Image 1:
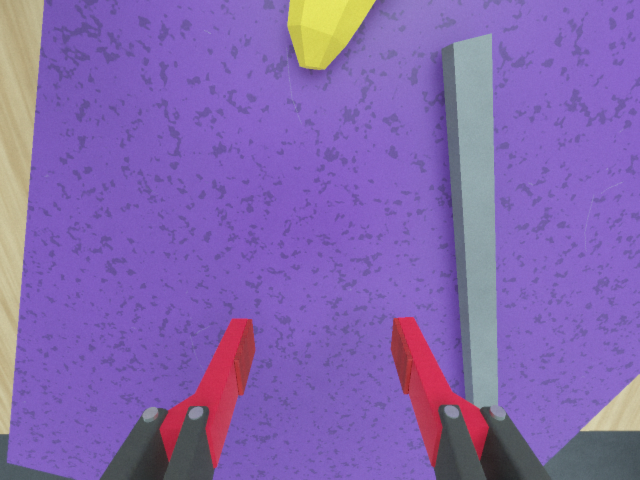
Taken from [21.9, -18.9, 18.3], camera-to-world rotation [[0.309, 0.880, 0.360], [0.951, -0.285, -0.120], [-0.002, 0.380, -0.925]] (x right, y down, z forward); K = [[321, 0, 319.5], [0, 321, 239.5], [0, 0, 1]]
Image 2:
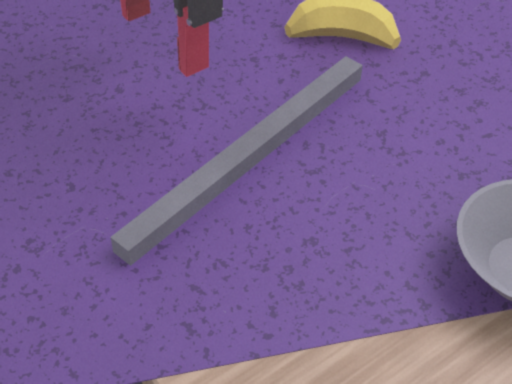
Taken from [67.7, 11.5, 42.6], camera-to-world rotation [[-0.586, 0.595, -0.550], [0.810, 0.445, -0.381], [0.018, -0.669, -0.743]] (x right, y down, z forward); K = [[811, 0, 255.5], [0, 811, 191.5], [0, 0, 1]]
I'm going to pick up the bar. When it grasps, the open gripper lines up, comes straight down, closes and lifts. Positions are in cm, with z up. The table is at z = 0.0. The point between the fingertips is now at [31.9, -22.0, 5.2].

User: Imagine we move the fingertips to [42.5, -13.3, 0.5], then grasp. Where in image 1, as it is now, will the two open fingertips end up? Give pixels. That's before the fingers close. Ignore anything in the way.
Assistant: [433, 376] and [529, 375]

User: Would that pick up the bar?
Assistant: Yes.
